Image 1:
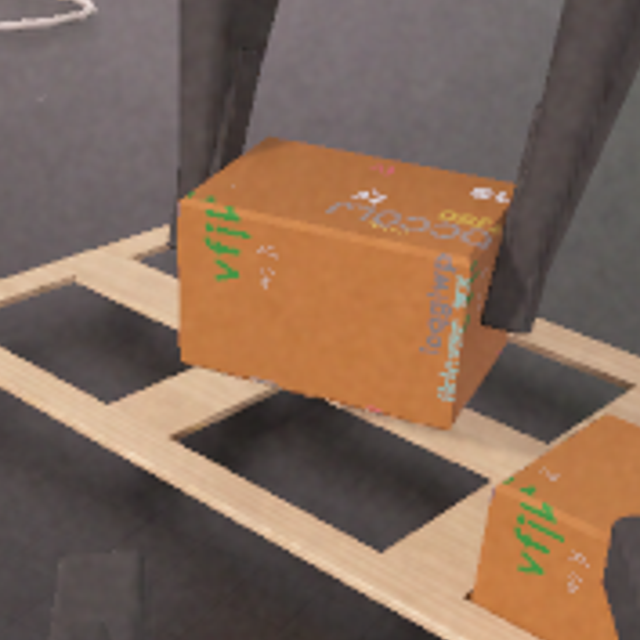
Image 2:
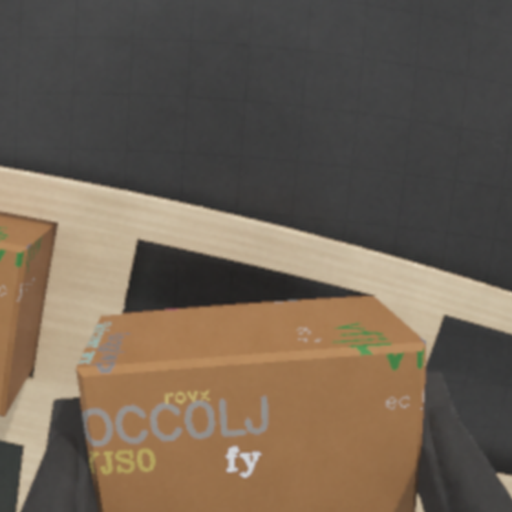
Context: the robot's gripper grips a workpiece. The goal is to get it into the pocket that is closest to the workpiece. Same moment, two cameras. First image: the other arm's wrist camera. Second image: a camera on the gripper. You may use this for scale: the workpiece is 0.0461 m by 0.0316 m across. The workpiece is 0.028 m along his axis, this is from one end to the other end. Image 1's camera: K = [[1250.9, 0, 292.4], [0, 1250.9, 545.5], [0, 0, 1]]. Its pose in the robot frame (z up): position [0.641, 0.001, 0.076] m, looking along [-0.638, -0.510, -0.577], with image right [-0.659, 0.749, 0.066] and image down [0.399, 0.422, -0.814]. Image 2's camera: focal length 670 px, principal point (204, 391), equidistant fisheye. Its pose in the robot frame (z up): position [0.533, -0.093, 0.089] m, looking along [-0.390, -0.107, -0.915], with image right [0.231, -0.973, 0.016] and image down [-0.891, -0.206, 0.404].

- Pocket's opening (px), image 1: (332, 456)
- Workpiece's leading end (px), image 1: (347, 355)
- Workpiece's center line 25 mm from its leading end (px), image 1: (357, 212)
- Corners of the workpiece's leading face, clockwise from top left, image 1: (187, 364), (264, 292), (500, 347), (444, 430)
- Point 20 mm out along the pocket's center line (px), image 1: (342, 352)
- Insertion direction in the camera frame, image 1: [-0.07, 0.81, 0.58]
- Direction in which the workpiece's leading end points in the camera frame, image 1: [-0.04, 0.79, 0.61]
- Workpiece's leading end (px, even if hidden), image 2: (243, 391)
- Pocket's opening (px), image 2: (238, 346)
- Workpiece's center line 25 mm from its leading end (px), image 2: (257, 455)
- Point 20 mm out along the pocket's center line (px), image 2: (245, 386)
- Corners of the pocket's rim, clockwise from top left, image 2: (137, 238), (376, 295), (326, 442), (105, 396)
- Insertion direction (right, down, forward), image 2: [-0.02, -0.40, 0.91]
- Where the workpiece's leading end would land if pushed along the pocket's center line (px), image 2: (237, 353)
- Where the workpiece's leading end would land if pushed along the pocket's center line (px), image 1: (337, 453)

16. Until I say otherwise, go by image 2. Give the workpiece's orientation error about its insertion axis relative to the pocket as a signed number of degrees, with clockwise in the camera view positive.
-18°

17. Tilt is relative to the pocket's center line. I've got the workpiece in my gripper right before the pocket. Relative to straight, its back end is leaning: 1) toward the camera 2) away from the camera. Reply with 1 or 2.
1

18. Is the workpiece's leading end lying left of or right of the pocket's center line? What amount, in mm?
Left, 1 mm

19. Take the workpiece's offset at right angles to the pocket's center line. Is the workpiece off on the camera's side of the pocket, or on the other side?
the other side

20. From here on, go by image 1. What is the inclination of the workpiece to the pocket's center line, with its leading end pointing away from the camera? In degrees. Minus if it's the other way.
2
